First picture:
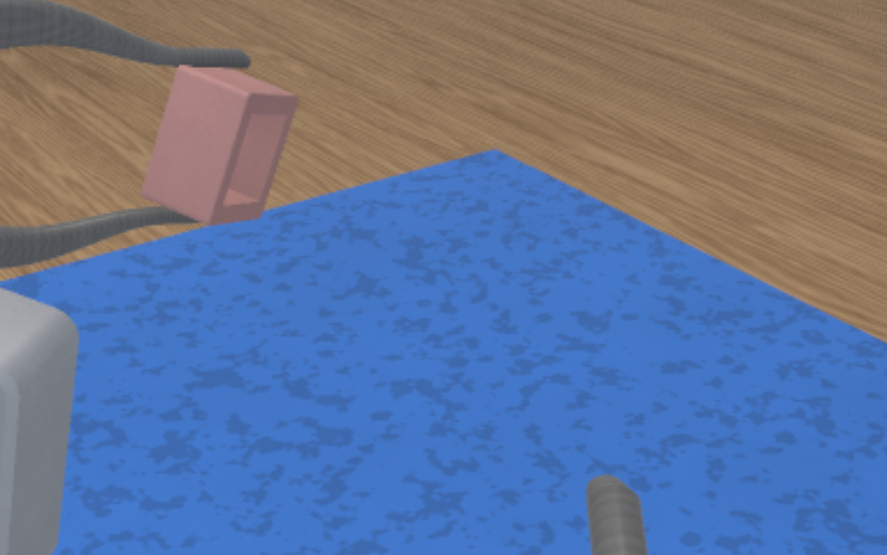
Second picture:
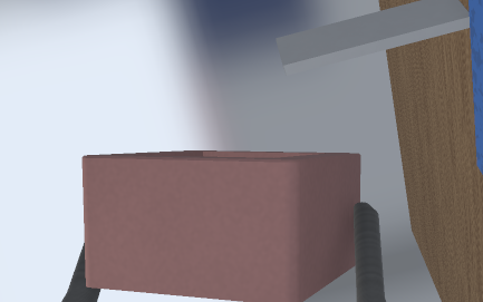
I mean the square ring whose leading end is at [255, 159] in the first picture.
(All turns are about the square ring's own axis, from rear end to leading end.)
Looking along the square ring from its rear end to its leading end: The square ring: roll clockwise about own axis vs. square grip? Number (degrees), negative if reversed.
-18.0
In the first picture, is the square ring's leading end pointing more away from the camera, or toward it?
toward
